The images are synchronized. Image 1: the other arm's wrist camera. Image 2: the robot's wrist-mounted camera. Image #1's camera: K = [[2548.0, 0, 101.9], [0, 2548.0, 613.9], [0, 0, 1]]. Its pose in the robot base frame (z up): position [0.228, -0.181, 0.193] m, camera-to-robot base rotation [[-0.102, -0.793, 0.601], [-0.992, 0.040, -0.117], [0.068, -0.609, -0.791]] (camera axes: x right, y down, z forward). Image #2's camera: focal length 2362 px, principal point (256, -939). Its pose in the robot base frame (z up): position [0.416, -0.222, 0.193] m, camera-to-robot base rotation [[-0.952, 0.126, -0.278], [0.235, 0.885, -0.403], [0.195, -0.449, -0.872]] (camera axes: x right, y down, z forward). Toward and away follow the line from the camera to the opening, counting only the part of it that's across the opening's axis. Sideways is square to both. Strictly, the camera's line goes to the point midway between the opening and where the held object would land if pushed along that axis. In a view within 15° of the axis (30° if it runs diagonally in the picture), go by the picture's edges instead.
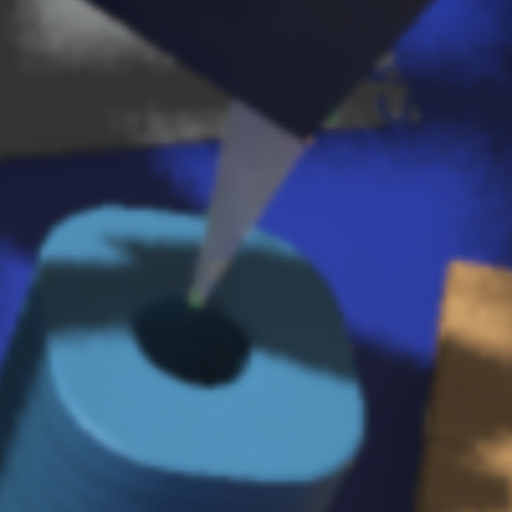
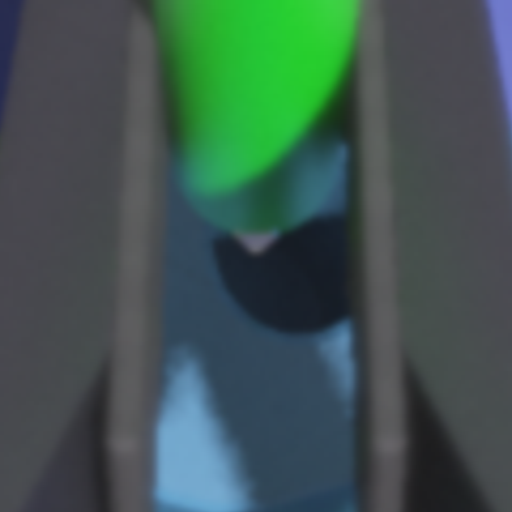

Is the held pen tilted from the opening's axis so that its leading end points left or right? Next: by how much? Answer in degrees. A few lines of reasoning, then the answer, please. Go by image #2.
Leading end at (255, 244)
30 mm back along its center line: (255, 100)
If it were straight, that would be at (337, 106)
The difference has a component of 72.1 px left
At about 19.82 px/mm, that's 72.1 / 19.82 = 3.6 mm
Its tail end leans asin(3.6 / 30) = 7° that way, so its leading end points right
So: Right, 7°
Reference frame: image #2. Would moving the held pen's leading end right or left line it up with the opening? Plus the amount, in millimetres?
Right, 2.0 mm
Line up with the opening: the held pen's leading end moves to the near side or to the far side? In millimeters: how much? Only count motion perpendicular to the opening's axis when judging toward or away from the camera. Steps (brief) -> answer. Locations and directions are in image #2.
Image #2: leading end at (255, 244), opening at (299, 235)
Image #1: leading end at (195, 303), opening at (195, 336)
Let g be the gap along the axis, d the offset away from image #2's camera, and s the offset to the right in image #2
s ≈ -2.0 mm
In image #2 it looks -2.0 mm out along the axis: 0.27 g + 0.96 d + 0.02 s = -2.0
In image #1 it looks 2.7 mm out along the axis: 0.74 g - 0.29 d - 0.6 s = 2.7
Solving: g = 1.1 mm, d = -2.4 mm
So: Far side, 2.4 mm
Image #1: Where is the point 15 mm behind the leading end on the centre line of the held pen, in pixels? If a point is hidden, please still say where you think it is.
(252, 165)
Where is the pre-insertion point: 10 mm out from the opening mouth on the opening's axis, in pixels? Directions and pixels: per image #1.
(230, 256)
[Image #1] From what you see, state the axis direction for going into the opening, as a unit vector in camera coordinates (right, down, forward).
[-0.28, 0.60, 0.75]
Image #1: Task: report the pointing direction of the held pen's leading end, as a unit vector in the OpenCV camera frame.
[-0.30, 0.70, 0.65]
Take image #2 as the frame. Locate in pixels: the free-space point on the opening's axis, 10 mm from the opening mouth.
(325, 195)
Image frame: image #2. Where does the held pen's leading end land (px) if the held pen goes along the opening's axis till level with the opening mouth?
(253, 248)
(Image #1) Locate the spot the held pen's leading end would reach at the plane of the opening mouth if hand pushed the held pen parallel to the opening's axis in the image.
(191, 311)
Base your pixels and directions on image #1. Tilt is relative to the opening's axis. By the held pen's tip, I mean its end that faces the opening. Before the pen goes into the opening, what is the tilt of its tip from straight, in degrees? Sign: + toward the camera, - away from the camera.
+8°
